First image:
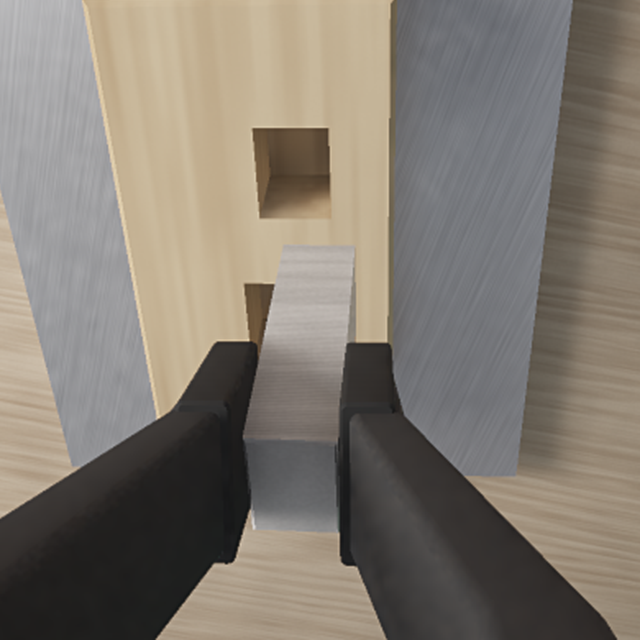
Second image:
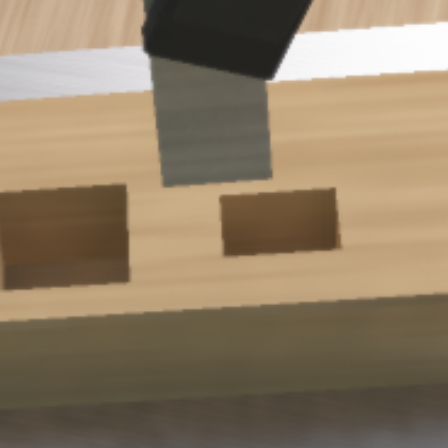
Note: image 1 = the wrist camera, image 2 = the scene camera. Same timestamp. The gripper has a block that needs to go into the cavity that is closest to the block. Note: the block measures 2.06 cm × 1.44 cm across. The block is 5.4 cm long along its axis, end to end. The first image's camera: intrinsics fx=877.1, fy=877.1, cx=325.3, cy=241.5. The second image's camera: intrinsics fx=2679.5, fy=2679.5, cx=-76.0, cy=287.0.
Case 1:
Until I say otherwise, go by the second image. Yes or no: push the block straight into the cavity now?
No. Shift the block 11.6 mm right and 7.9 mm farther from the camera. Then slide it straight in.
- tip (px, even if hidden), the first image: (321, 285)
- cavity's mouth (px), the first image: (292, 174)
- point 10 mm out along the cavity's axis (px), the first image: (288, 196)
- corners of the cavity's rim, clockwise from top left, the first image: (251, 128), (328, 128), (331, 219), (259, 218)
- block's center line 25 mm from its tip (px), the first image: (310, 364)
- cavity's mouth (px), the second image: (279, 222)
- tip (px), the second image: (215, 158)
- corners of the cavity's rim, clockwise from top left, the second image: (219, 195), (335, 187), (341, 249), (223, 257)
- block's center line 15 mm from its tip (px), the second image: (211, 100)
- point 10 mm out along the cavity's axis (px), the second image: (278, 186)
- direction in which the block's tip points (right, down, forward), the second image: [0.14, 0.68, 0.72]
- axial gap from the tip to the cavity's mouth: 26.7 mm
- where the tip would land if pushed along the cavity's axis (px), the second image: (222, 254)
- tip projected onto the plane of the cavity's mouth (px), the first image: (328, 219)
